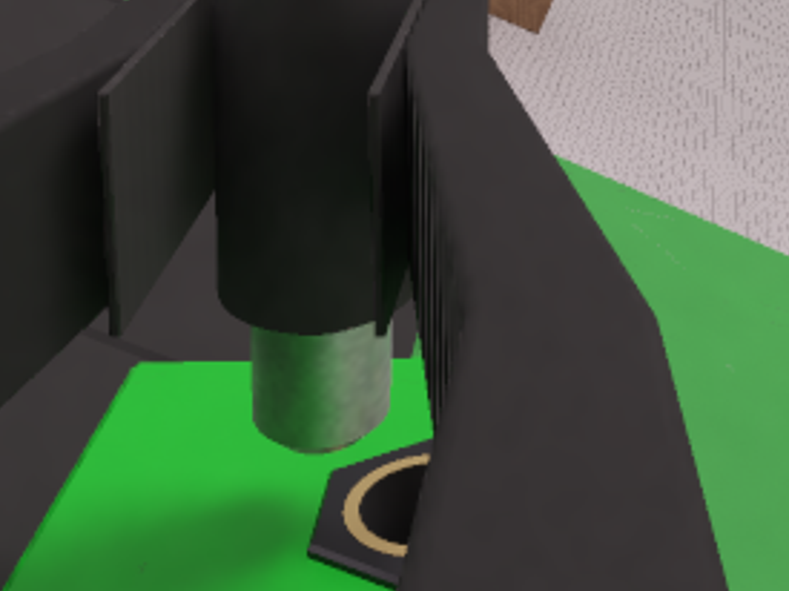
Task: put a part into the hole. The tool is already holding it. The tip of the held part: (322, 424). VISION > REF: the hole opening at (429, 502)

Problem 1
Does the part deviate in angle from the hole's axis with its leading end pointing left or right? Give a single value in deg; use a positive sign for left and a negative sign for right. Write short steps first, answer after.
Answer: Leading end at (322, 424)
30 mm back along its center line: (320, 104)
If it were straight, that would be at (314, 95)
The difference has a component of 6.7 px right
At about 11.92 px/mm, that's 6.7 / 11.92 = 0.6 mm
Its rear end leans asin(0.6 / 30) = 1° that way, so its leading end points left
=> 1
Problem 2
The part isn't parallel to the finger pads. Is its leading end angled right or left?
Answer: Left
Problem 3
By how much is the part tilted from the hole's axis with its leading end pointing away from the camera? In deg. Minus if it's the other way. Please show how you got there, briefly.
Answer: If it were straight, the part would be seen about 60° from end-on
It's seen about 56° from end-on
Its rear end leans 60 - 56 = 4° closer to the camera, so its leading end points farther from the camera
=> 4
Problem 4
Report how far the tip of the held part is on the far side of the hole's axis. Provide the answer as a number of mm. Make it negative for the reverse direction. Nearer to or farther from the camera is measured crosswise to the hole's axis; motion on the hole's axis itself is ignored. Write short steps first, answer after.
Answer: Leading end at (322, 424), hole at (429, 502)
Gap along the axis ≈ 6.9 mm
Pushed straight in, it lands at (323, 497)
Its miss has a component of 16.8 px farther from the camera
Scale that way ≈ 6.7 px/mm
Offset = 16.8 / 6.7 = 2.5 mm
=> 2.5
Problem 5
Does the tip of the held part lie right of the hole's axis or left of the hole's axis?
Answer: Left
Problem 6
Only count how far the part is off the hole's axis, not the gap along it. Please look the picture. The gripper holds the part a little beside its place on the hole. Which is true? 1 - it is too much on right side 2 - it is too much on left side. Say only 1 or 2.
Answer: 2
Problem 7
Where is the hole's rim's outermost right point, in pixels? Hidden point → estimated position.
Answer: (498, 495)
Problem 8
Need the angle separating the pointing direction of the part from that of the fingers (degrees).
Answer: 89°
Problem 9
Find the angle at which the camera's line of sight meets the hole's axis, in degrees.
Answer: 58°
